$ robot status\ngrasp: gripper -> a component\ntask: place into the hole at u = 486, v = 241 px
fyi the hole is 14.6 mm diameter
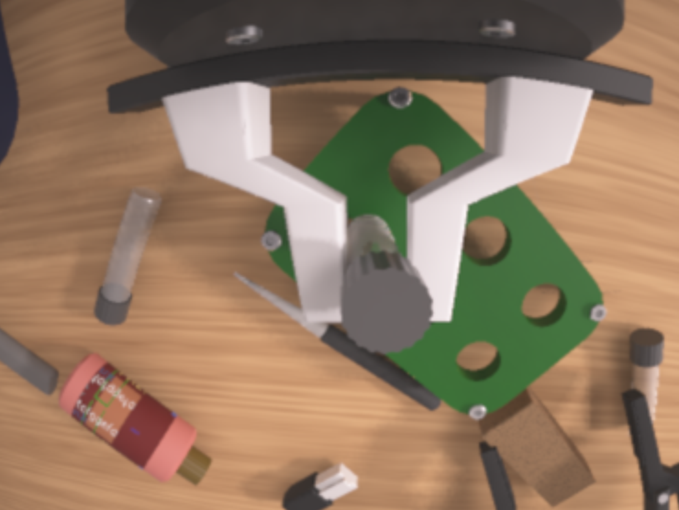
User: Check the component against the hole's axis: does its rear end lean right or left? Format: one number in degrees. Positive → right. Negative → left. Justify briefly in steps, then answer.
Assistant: Leading end at (367, 234)
50 mm back along its center line: (386, 307)
If it were straight, that would be at (348, 308)
The difference has a component of 37.2 px right
At about 6.36 px/mm, that's 37.2 / 6.36 = 5.8 mm
Its rear end leans asin(5.8 / 50) = 7° that way, so its leading end points left
=> 7

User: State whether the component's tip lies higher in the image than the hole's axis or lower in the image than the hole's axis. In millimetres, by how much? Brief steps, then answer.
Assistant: Leading end at (367, 234), hole at (486, 241)
Gap along the axis ≈ 4.4 mm
Pushed straight in, it lands at (368, 231)
Its miss has a component of 8.7 px up in the image
Scale that way ≈ 3.48 px/mm
Offset = 8.7 / 3.48 = 2.5 mm
=> higher, 2.5 mm

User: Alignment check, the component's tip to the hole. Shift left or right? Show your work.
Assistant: Leading end at (367, 234), hole at (486, 241)
Gap along the axis ≈ 4.4 mm
Pushed straight in, it lands at (368, 231)
Its miss has a component of 119.3 px left
Scale that way ≈ 3.63 px/mm
Offset = 119.3 / 3.63 = 32.9 mm
=> right
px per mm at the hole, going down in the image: 3.4
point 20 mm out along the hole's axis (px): (503, 262)
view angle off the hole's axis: 18 deg
